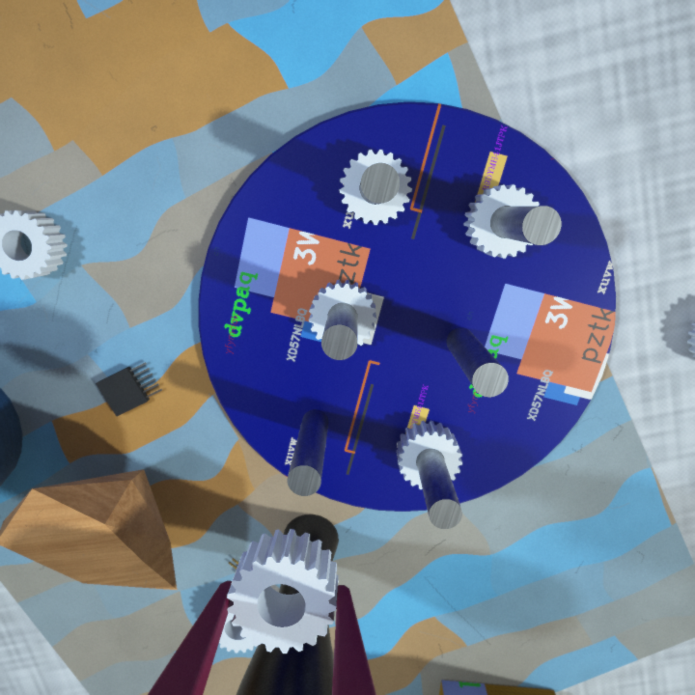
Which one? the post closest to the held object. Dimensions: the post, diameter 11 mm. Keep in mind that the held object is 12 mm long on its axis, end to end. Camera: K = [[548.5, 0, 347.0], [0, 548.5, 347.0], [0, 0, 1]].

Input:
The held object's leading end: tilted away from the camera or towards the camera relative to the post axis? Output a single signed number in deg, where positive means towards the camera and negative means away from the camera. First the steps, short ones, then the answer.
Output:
Leading end at [288, 574]
10 mm back along its center line: [282, 600]
If it were straight, that would be at [282, 602]
The difference has a component of 1.6 px towards the camera
At about 3.62 px/mm, that's 1.6 / 3.62 = 0.4 mm
Its back end leans asin(0.4 / 10) = 2° that way, so its leading end points away from the camera
Final answer: -2
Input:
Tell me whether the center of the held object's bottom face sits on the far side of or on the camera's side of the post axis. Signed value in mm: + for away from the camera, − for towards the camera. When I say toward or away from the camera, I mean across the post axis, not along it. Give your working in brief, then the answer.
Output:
Leading end at [288, 574], post at [304, 481]
Gap along the axis ≈ 42.0 mm
Pushed straight on, it lands at [303, 491]
Its miss has a component of 10.1 px away from the camera
Scale that way ≈ 2.77 px/mm
Offset = 10.1 / 2.77 = 3.6 mm
Final answer: 3.6
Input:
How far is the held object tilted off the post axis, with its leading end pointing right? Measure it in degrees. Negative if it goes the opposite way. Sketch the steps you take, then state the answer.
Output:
Leading end at [288, 574]
10 mm back along its center line: [282, 600]
If it were straight, that would be at [282, 602]
The difference has a component of 0.8 px left
At about 4.26 px/mm, that's 0.8 / 4.26 = 0.2 mm
Its back end leans asin(0.2 / 10) = 1° that way, so its leading end points right
Final answer: 1
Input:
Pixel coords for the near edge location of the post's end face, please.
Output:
[306, 465]
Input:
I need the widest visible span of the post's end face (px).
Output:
34
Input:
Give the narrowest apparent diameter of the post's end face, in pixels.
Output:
30
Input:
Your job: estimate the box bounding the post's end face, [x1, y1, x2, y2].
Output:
[287, 465, 320, 496]
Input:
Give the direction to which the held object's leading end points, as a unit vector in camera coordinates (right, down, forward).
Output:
[0.03, -0.20, 0.98]
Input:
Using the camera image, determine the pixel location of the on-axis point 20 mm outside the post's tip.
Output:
[297, 514]
